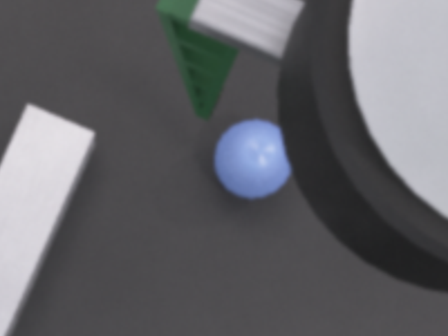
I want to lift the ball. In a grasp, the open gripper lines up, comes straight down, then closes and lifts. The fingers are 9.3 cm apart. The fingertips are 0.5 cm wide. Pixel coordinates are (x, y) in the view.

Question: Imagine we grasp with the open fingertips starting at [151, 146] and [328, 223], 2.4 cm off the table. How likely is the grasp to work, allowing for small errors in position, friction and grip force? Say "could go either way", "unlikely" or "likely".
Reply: unlikely
